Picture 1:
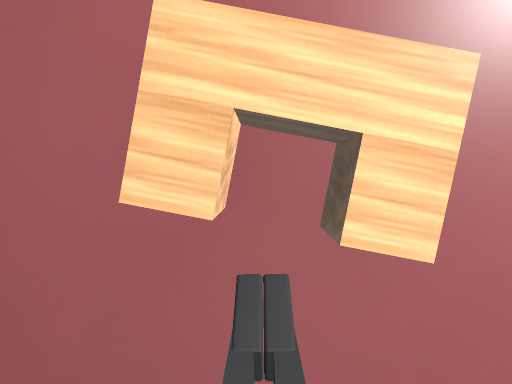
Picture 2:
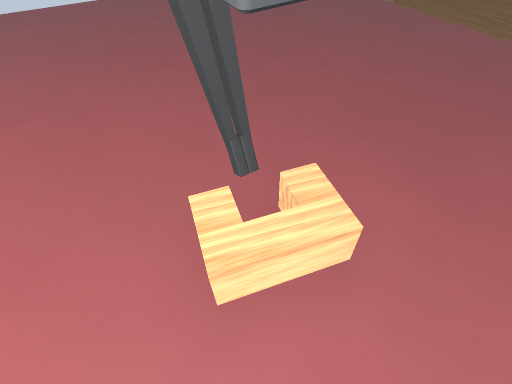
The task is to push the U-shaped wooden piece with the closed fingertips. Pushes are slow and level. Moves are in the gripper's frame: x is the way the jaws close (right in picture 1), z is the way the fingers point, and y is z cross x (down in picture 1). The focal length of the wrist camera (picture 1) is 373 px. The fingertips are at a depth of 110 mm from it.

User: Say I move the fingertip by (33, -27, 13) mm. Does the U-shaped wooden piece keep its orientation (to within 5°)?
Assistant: No.

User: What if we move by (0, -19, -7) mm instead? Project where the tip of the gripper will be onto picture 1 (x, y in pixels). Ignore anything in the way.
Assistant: (262, 249)
